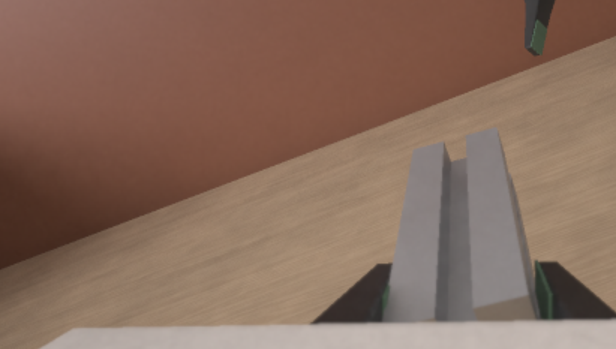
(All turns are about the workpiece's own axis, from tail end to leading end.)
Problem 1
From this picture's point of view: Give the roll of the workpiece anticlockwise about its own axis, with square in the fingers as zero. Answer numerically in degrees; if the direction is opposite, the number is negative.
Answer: +16
